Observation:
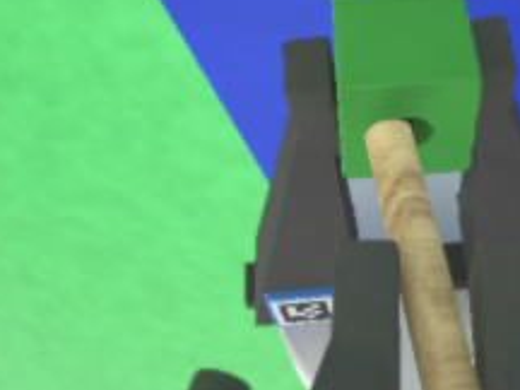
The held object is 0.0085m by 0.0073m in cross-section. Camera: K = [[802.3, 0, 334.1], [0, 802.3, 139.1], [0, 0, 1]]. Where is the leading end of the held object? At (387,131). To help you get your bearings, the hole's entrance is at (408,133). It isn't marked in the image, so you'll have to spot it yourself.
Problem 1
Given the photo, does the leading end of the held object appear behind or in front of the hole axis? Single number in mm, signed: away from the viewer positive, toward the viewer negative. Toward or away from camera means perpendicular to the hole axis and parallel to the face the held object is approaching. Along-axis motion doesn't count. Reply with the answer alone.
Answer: -4.4
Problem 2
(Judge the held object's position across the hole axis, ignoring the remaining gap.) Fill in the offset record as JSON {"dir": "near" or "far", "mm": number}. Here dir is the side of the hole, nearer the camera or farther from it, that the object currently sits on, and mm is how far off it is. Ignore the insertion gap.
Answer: {"dir": "near", "mm": 4.4}
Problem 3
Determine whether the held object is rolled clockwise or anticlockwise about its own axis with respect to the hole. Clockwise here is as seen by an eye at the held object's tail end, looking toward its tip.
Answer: Clockwise
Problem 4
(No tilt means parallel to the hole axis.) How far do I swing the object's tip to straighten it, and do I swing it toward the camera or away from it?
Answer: 4°, away from the camera
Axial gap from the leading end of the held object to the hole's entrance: 2.4 mm
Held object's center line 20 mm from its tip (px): (415,244)
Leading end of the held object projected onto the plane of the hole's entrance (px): (386,119)
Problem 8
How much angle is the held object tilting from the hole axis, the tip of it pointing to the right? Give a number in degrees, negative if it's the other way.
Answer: -6
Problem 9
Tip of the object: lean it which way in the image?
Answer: Right
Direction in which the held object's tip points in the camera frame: [-0.16, -0.81, 0.56]
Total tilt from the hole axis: 7°
